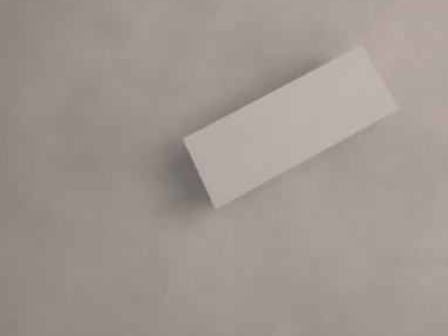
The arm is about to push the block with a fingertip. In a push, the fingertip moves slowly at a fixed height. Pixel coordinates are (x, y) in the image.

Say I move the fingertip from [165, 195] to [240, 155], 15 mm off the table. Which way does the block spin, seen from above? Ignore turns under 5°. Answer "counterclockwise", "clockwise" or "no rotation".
no rotation
